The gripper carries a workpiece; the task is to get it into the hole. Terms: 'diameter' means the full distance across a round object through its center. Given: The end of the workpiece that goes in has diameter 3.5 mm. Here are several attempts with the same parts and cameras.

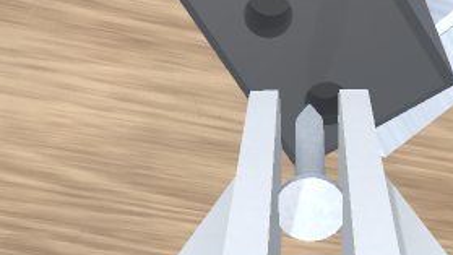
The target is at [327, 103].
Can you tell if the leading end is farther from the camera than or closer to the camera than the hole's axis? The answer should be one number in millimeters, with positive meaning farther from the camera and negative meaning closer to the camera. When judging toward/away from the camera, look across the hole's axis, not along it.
0.0

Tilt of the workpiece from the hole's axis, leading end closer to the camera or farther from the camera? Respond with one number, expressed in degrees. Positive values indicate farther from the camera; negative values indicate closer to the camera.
0
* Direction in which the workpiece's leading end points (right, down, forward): [-0.01, -0.33, 0.95]

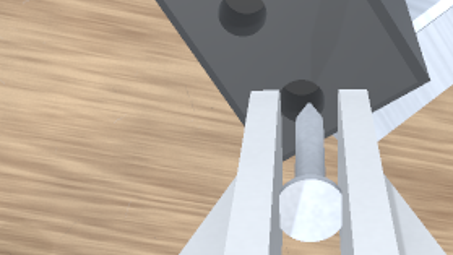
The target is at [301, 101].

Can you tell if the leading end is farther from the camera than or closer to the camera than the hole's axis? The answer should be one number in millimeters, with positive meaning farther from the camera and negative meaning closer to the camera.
-0.3

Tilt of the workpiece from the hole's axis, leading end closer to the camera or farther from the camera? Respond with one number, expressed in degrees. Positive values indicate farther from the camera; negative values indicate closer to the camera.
0
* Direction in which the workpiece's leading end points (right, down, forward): [-0.01, -0.34, 0.94]

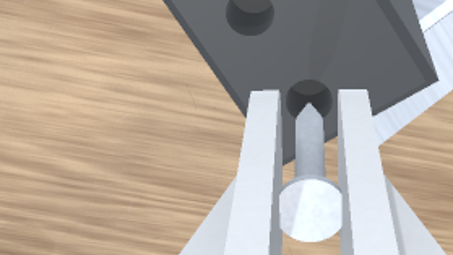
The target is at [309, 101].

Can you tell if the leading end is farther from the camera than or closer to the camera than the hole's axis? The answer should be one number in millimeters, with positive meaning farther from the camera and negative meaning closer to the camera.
0.0

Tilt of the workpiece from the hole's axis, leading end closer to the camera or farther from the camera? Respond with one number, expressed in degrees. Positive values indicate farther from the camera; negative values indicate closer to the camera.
0
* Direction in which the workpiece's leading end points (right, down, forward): [-0.01, -0.34, 0.94]

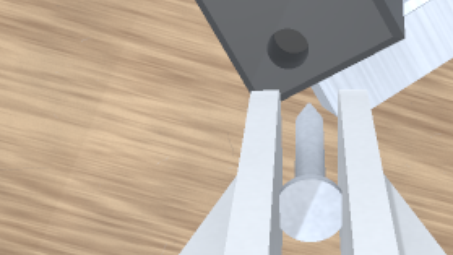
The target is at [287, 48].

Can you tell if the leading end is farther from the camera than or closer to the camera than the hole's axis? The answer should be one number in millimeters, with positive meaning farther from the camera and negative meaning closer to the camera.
1.2

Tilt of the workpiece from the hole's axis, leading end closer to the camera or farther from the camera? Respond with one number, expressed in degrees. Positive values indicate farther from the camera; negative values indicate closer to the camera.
-5
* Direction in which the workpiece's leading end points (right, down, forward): [-0.01, -0.34, 0.94]

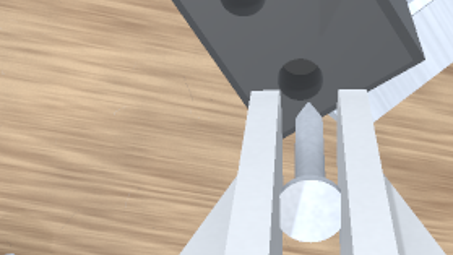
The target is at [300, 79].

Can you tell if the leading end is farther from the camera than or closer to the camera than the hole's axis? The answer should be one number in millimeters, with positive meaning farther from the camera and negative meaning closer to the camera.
0.8

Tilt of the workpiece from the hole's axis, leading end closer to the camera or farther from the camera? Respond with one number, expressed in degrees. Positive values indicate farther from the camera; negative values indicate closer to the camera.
0
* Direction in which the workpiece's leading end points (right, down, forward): [-0.01, -0.34, 0.94]

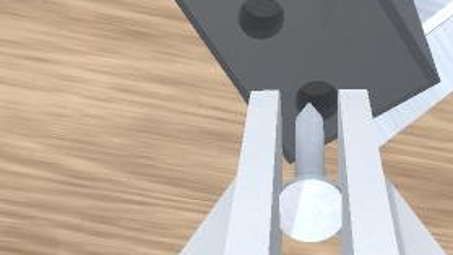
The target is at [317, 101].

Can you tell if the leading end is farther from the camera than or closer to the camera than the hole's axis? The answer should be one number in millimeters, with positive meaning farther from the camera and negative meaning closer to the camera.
-2.7

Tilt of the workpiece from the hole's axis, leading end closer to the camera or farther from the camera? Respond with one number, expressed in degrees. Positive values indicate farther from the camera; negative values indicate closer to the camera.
0
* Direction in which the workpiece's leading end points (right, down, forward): [-0.01, -0.34, 0.94]
